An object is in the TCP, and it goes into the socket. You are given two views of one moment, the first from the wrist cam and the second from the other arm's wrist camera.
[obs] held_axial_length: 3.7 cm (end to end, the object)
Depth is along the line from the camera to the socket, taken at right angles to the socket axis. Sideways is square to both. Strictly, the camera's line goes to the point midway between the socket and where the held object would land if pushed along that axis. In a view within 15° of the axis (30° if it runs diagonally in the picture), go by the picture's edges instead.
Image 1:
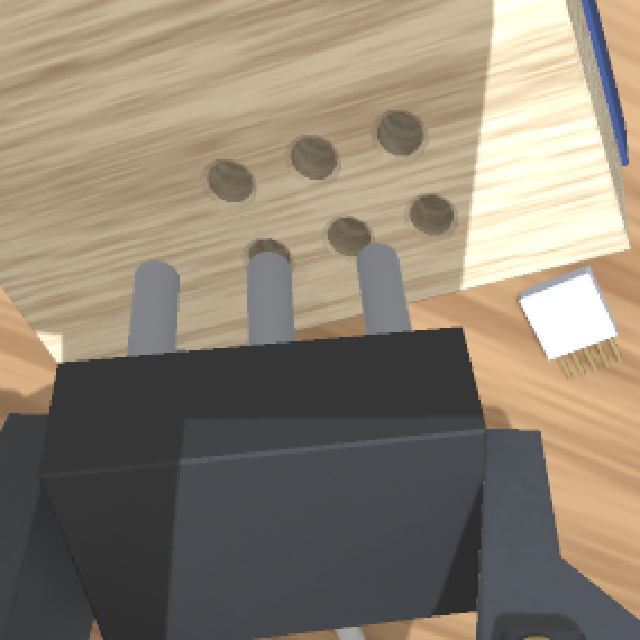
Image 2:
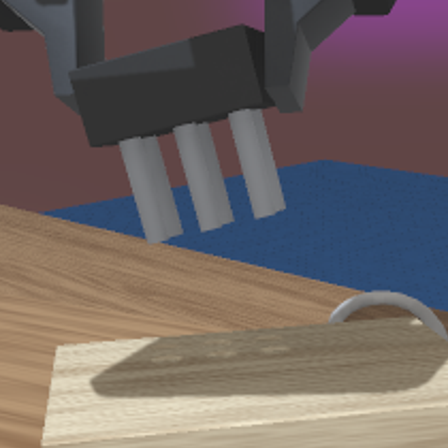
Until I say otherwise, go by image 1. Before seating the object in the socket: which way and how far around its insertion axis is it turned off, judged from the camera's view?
clockwise 18°

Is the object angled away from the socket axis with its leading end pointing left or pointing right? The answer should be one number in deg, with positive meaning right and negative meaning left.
-12

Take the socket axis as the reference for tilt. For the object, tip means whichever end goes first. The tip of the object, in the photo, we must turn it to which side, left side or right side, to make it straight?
right

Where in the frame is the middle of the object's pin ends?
[275, 313]

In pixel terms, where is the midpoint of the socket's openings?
[331, 201]

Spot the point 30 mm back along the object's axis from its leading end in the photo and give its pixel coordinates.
[284, 500]

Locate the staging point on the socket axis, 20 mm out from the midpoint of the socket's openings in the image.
[306, 284]

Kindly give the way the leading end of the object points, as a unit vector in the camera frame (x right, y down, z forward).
[-0.17, -0.70, 0.69]

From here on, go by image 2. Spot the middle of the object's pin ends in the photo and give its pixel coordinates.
[218, 226]

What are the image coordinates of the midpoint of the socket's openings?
[218, 348]

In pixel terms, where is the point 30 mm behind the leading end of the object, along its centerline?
[179, 83]

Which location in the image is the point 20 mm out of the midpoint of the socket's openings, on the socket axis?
[211, 260]

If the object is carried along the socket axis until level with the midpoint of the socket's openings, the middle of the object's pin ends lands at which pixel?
[228, 349]

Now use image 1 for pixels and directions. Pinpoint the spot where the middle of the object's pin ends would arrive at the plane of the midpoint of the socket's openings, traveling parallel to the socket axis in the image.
[313, 195]
